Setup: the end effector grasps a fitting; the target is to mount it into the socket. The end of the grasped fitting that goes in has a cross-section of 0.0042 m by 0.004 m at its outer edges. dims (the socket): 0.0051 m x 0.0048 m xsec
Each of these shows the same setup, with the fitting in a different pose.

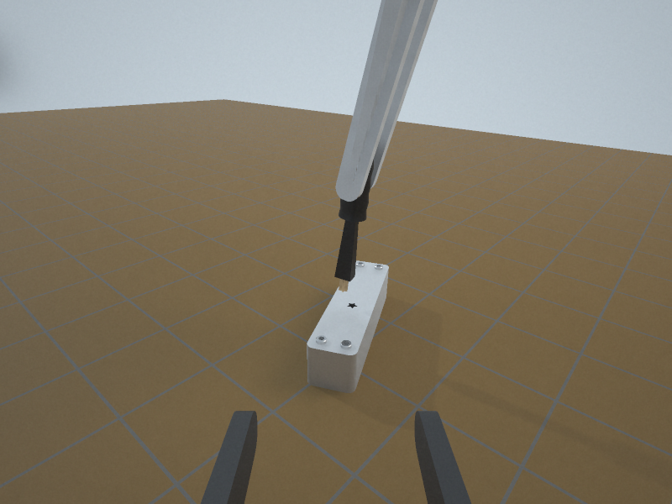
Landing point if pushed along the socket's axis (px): (342, 303)
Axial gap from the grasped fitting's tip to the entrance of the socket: 7 mm

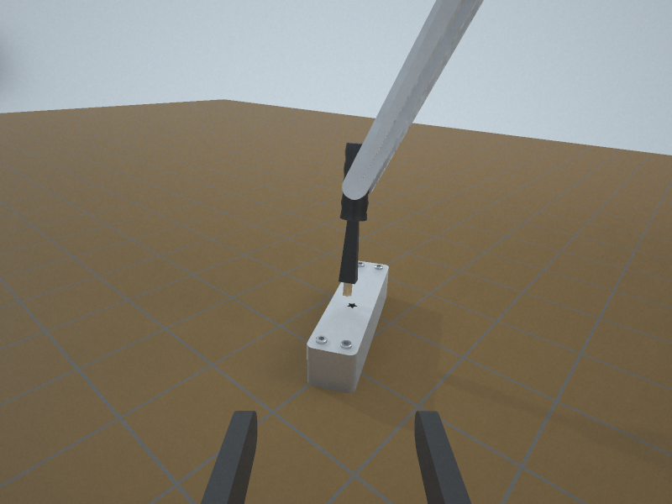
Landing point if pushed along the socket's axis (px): (346, 303)
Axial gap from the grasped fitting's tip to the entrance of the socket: 4 mm

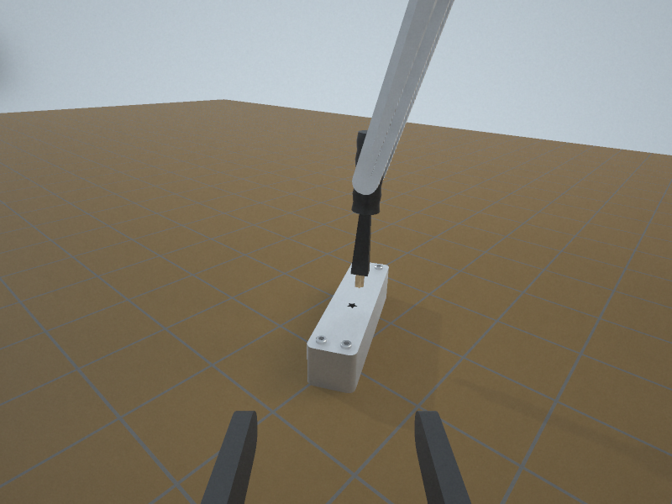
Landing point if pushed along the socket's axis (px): (357, 304)
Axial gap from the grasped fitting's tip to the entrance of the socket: 10 mm

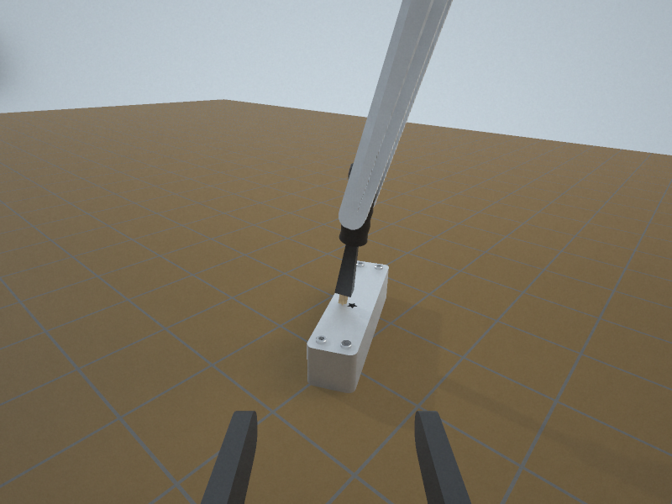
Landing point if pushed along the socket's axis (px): (342, 303)
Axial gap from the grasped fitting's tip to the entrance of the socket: 1 mm

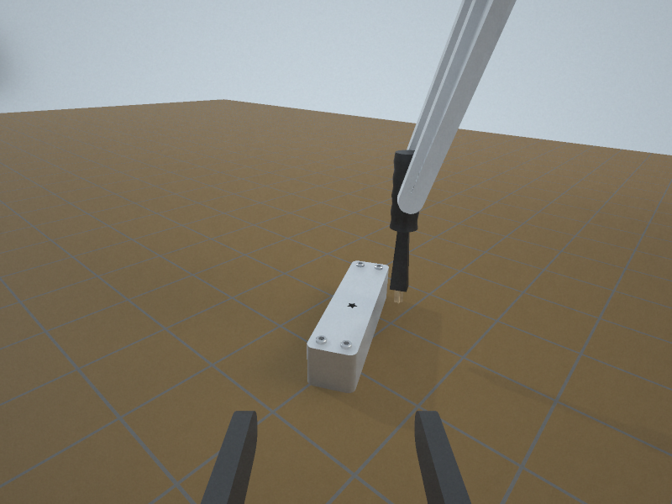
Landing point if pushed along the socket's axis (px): (397, 305)
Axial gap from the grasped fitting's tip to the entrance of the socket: 2 mm

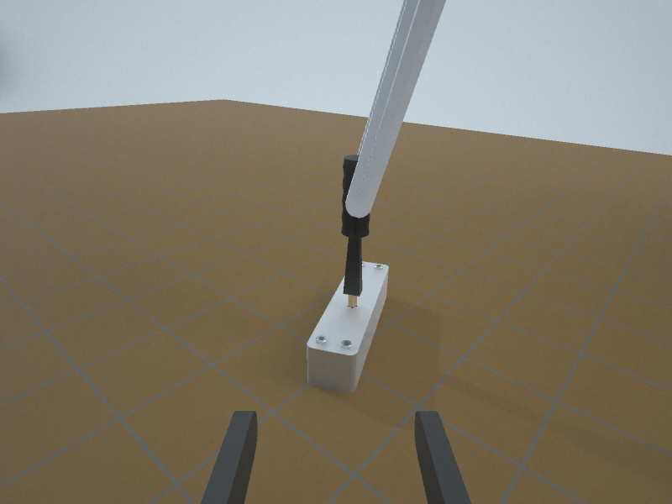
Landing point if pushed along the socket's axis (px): (352, 305)
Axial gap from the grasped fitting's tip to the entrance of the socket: 0 mm
